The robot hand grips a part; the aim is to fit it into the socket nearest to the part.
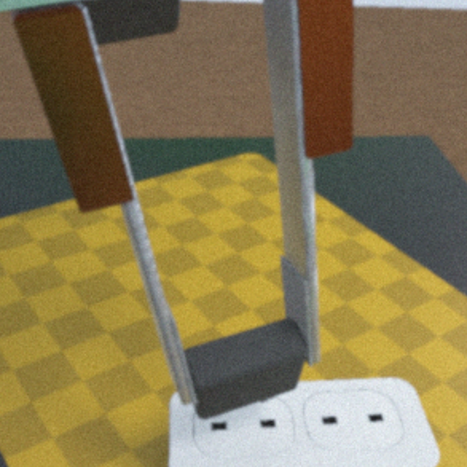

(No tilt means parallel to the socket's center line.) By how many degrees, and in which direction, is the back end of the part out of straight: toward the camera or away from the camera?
19°, toward the camera
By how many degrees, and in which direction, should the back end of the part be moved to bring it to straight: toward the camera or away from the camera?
19°, away from the camera
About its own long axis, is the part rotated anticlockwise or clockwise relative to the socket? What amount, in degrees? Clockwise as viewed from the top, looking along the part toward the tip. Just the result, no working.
anticlockwise, 16 deg
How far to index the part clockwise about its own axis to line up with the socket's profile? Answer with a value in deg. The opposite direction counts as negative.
+16
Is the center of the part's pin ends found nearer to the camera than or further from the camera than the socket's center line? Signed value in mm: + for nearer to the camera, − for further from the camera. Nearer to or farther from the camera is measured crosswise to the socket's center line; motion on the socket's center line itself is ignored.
-0.7
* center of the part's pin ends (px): (242, 405)
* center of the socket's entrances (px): (243, 424)
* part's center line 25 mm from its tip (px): (243, 381)
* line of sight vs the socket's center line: 39 deg
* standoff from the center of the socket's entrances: 12.6 mm
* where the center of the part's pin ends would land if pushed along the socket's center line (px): (241, 423)
